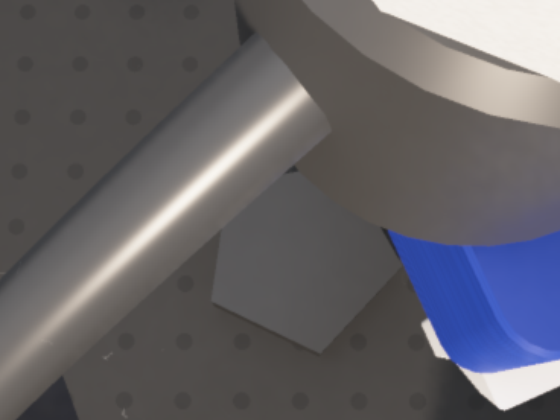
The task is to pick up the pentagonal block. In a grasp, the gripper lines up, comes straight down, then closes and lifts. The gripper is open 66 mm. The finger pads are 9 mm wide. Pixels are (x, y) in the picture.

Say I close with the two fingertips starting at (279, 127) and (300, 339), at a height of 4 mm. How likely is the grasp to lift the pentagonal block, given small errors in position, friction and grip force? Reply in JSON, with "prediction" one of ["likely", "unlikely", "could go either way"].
{"prediction": "unlikely"}
